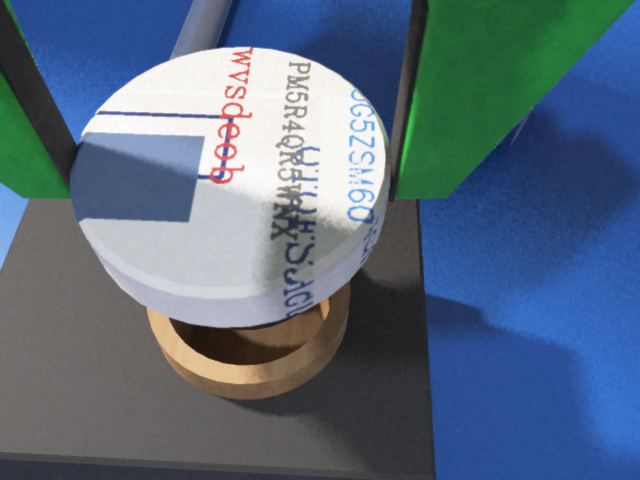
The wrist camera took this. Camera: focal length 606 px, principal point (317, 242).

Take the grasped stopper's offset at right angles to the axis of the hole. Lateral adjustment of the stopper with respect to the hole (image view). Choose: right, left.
Left
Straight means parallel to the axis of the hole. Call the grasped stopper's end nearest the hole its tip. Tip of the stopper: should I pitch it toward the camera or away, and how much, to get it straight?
Toward, 2°
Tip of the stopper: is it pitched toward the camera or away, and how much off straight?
Away, 2°
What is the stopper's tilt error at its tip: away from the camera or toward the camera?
The tip is off by 2° away from the camera.
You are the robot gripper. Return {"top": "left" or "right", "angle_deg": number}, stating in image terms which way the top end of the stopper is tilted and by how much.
{"top": "left", "angle_deg": 2}
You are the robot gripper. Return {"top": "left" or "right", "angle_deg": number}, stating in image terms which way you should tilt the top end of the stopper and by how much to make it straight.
{"top": "right", "angle_deg": 2}
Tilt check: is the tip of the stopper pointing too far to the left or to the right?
right
